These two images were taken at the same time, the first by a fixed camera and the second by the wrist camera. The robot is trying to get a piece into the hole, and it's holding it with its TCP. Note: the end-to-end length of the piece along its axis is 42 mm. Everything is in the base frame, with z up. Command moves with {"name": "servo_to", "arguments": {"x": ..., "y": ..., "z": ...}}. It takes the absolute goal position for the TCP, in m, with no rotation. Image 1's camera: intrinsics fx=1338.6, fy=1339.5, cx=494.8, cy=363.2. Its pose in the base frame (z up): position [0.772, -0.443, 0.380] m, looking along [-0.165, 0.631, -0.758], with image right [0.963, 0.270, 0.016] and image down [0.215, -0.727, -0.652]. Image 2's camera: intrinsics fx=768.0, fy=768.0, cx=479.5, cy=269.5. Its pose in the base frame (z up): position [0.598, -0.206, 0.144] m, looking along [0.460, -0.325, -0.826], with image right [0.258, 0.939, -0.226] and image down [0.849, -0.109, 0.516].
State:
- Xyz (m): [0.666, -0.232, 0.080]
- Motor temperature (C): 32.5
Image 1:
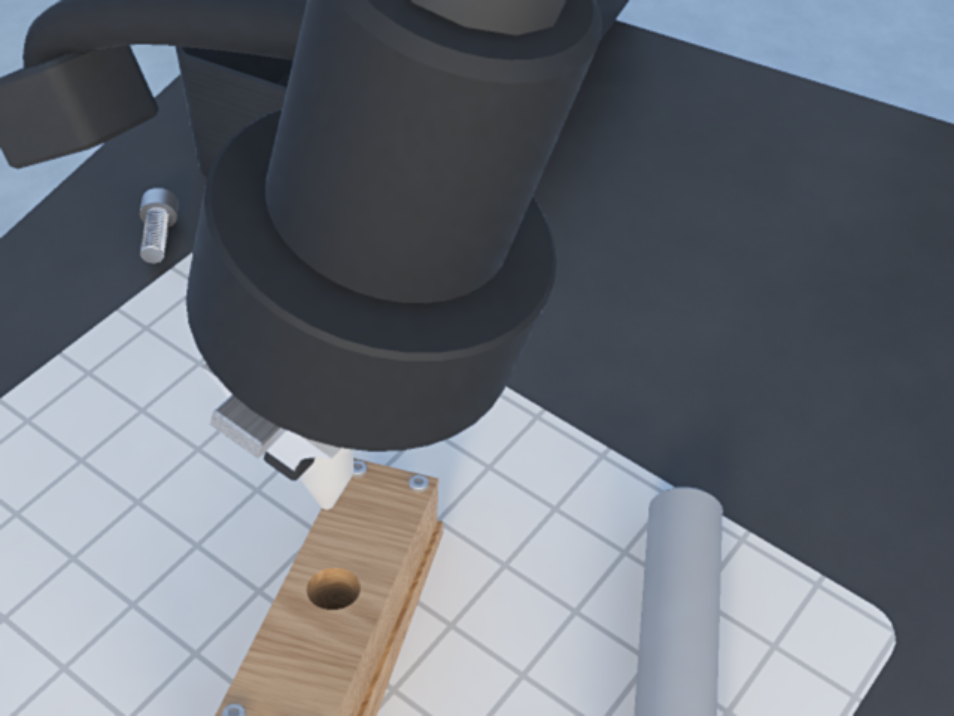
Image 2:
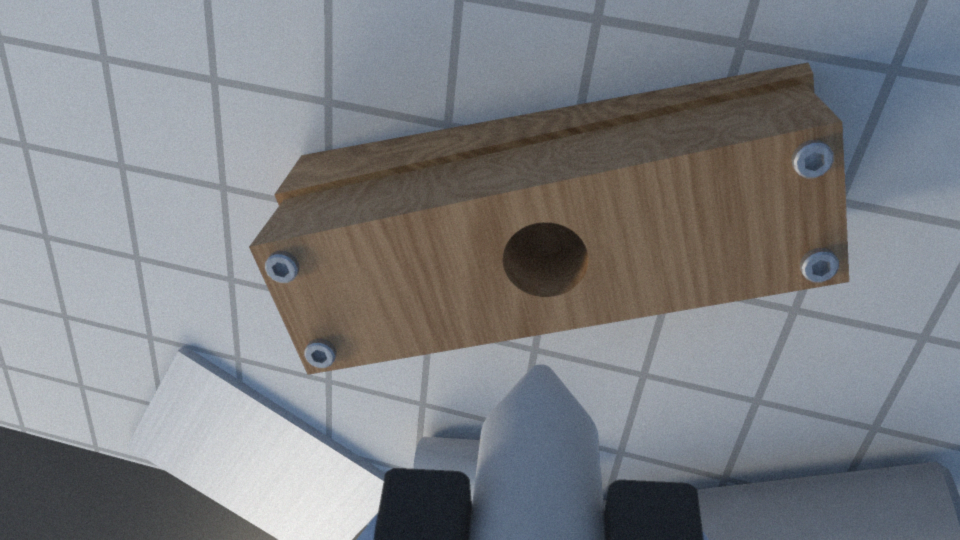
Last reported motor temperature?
32.5 C
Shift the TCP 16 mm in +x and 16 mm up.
{"name": "servo_to", "arguments": {"x": 0.682, "y": -0.232, "z": 0.096}}
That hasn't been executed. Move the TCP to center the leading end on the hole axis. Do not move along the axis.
{"name": "servo_to", "arguments": {"x": 0.667, "y": -0.232, "z": 0.080}}
